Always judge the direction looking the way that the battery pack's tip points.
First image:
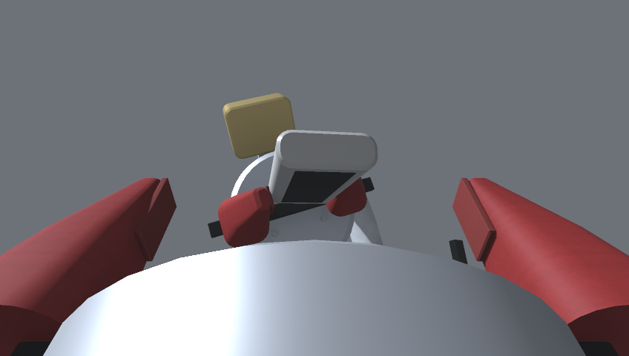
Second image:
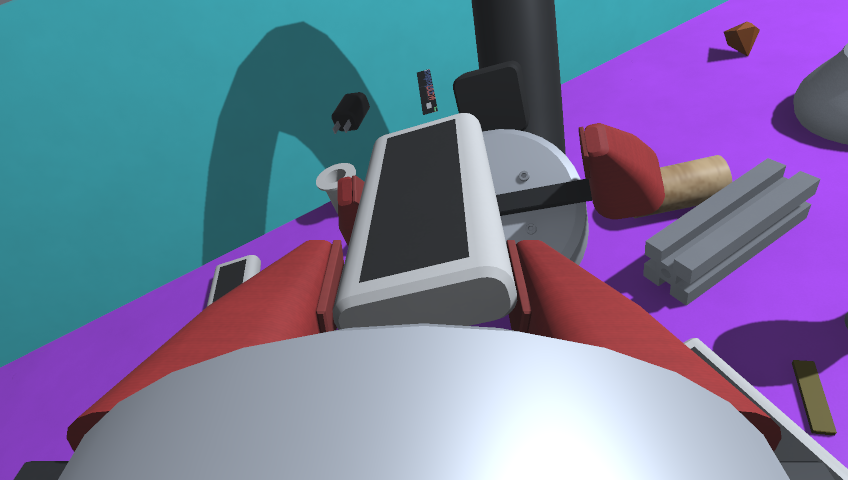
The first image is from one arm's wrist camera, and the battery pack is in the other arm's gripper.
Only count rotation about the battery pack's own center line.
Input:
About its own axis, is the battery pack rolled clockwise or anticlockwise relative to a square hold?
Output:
anticlockwise
